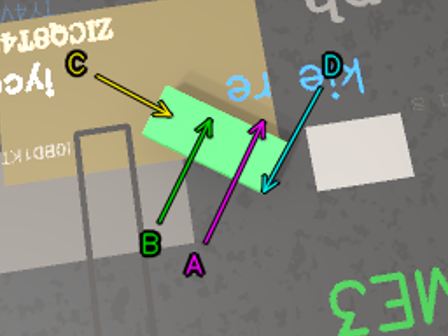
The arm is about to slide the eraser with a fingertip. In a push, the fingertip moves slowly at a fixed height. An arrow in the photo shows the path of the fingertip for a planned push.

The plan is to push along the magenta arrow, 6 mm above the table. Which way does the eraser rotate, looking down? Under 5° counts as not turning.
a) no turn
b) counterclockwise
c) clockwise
b

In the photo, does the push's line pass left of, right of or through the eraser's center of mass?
Right of it

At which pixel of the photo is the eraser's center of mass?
[215, 140]
